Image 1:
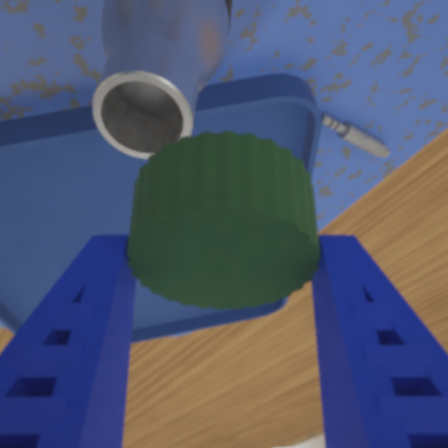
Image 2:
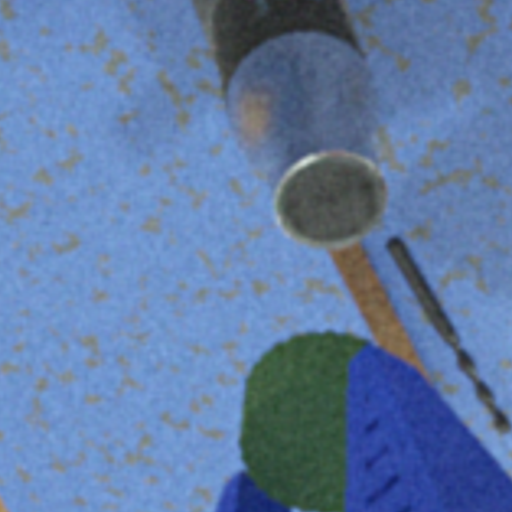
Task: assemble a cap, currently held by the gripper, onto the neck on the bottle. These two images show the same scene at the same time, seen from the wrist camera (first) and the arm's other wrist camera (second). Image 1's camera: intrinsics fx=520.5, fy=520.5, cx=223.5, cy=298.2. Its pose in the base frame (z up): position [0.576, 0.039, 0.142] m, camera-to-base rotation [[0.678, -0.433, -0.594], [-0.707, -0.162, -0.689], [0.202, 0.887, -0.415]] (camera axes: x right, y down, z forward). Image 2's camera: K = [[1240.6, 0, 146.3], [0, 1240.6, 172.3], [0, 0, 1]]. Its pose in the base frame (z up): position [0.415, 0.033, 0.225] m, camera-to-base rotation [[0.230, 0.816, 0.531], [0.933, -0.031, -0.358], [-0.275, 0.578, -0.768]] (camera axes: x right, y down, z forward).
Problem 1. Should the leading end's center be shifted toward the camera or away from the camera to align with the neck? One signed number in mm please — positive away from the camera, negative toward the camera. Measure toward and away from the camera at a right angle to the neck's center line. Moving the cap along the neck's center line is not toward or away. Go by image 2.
-15.1
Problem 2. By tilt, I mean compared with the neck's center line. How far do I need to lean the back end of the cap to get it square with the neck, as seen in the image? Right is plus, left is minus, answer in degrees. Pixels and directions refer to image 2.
8°
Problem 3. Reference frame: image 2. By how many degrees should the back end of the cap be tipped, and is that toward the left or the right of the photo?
8°, toward the right.
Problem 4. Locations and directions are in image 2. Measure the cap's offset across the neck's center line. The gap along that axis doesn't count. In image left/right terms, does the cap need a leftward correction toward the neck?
No
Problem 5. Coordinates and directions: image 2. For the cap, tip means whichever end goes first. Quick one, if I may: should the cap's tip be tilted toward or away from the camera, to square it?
Toward
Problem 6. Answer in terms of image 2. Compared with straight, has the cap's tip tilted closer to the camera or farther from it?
Farther from the camera.
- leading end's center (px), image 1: (223, 197)
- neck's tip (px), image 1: (142, 119)
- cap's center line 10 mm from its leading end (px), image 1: (223, 260)
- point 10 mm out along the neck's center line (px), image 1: (132, 156)
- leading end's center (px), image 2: (326, 398)
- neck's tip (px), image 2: (331, 203)
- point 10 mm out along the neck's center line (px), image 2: (342, 238)
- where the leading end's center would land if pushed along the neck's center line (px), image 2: (301, 292)
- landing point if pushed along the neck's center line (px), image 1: (233, 89)
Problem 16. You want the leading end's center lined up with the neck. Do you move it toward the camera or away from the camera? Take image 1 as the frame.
away
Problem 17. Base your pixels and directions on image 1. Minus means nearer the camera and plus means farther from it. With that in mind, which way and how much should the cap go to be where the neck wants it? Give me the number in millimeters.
+9.7 mm
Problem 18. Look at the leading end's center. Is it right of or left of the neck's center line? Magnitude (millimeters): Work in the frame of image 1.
right, 14.2 mm
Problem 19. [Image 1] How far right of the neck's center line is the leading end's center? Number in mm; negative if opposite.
14.2
